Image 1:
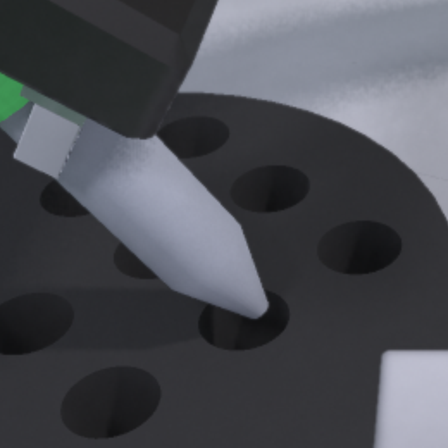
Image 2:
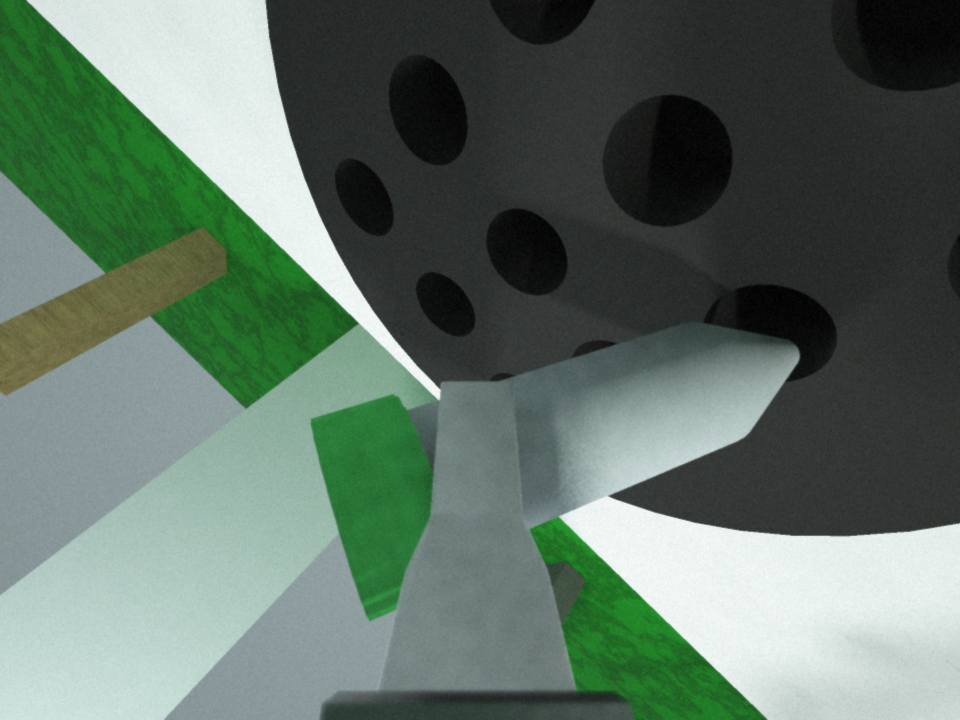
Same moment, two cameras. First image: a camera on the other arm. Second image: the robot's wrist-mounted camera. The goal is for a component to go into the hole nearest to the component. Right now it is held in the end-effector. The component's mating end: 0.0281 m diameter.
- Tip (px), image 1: x=259, y=310
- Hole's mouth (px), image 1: x=244, y=318
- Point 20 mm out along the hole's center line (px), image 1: x=232, y=270
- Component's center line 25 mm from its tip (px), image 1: x=205, y=256
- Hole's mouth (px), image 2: x=764, y=336
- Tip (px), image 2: x=785, y=353
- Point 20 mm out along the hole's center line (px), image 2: x=743, y=385
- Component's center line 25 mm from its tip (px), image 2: x=704, y=382
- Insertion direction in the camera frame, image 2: [0.58, -0.59, 0.56]
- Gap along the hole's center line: 4 mm
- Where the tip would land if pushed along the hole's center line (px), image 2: x=788, y=344
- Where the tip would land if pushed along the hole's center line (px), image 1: x=261, y=318

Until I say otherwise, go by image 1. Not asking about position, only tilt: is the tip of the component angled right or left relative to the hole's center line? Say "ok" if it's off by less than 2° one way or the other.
Right

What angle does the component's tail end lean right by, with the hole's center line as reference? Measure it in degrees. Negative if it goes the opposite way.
-29

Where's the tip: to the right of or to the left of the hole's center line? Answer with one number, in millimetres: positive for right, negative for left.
+5

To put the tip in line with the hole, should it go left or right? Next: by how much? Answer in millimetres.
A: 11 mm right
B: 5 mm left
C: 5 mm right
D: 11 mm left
B

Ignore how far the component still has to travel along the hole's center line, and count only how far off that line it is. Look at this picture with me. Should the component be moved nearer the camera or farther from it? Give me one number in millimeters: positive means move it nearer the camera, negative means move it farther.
-2 mm

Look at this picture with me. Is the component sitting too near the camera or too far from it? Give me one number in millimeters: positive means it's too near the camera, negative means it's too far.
+2 mm

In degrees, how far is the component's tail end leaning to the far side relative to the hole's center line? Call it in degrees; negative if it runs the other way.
+12

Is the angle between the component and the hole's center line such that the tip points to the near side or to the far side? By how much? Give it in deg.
12° to the near side

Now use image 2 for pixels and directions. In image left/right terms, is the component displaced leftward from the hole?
No

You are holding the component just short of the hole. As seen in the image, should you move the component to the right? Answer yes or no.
No
